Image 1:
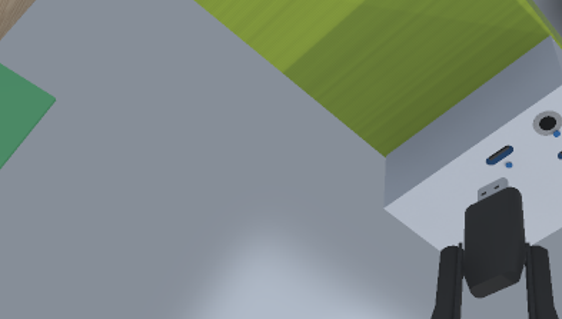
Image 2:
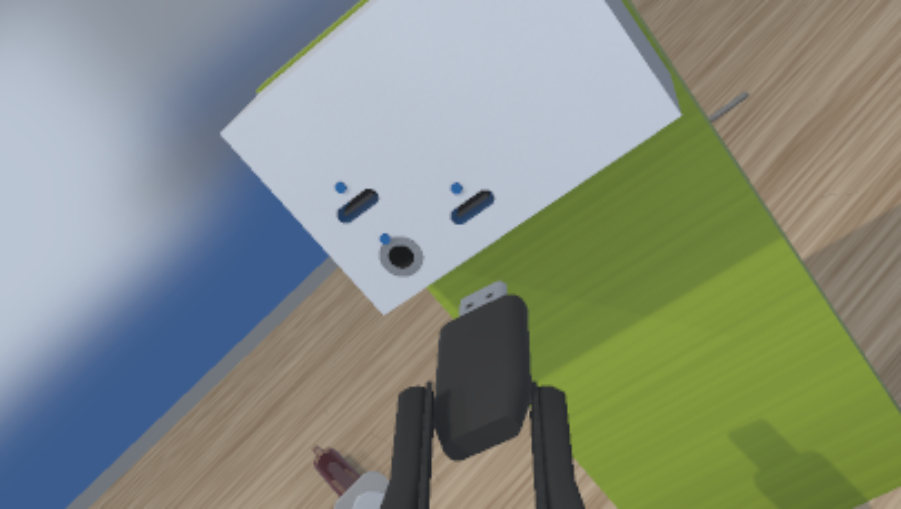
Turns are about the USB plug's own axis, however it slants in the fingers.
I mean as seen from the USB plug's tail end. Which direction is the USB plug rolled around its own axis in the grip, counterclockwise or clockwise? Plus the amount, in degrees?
counterclockwise, 31°

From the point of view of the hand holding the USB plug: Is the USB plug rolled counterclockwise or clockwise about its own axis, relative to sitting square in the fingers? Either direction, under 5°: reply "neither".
counterclockwise

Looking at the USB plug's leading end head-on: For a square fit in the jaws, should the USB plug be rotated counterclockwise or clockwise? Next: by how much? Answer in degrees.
counterclockwise, 31°

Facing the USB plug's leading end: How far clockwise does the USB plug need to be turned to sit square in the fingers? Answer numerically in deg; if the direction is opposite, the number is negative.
-31
